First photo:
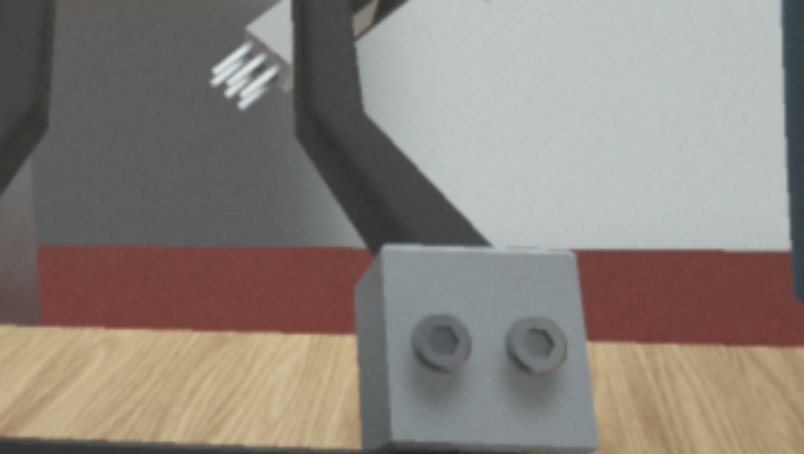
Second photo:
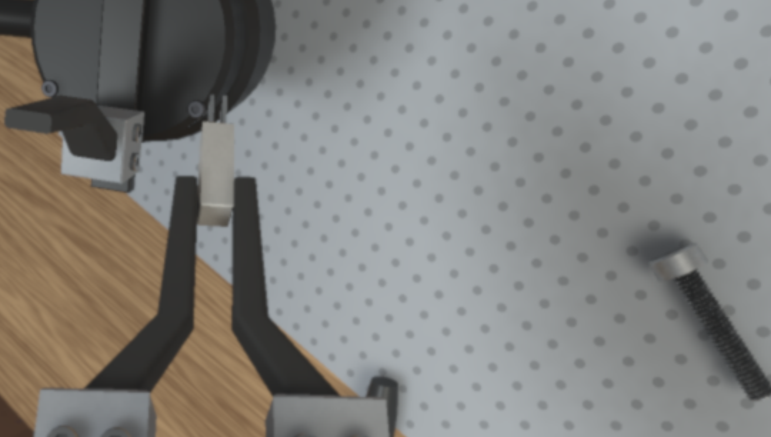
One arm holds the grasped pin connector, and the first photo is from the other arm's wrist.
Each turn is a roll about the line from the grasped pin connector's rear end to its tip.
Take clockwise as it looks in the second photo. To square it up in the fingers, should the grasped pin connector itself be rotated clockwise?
No
